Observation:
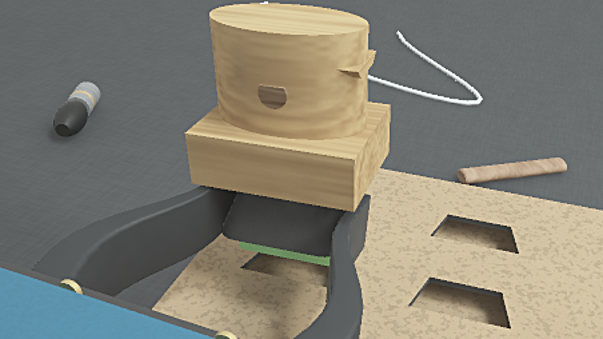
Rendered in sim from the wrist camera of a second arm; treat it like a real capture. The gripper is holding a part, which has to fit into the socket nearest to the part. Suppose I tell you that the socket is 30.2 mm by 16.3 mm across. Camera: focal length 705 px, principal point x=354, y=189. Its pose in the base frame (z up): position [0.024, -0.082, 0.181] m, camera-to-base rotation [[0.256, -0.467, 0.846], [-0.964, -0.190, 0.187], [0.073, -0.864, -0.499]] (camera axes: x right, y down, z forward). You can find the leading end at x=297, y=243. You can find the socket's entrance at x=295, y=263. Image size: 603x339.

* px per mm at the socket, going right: 3.2
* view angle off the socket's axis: 54 degrees
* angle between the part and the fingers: 87 degrees
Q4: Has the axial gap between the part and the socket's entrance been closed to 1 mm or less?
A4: no
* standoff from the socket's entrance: 13 mm
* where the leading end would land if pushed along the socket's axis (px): x=296, y=277
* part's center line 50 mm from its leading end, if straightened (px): x=303, y=84
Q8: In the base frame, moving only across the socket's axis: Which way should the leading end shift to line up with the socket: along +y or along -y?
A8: +y
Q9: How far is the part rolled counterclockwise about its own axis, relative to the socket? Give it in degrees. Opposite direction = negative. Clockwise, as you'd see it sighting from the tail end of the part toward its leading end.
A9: -3
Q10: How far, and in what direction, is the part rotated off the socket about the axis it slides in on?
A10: 3 degrees clockwise
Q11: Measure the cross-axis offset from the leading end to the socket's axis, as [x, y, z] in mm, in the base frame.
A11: [6.8, 2.7, 0.0]
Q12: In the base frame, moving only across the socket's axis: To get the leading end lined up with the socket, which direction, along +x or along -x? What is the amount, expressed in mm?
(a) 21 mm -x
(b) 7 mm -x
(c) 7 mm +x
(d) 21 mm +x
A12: c
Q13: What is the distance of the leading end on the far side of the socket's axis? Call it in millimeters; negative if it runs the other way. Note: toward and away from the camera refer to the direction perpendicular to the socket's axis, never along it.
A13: -7
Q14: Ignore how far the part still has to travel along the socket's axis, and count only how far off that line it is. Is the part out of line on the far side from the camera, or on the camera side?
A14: On the camera side, 7 mm.
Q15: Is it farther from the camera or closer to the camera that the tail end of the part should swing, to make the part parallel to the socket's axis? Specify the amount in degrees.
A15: farther, 1 degree
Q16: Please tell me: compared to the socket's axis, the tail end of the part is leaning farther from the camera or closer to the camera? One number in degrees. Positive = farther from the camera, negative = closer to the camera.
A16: -1
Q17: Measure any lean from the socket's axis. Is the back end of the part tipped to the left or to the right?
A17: left
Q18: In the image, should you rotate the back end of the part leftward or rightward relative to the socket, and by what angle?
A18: Rightward, 4°
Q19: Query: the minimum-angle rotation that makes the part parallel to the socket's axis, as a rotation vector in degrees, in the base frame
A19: [4, 2, 0]
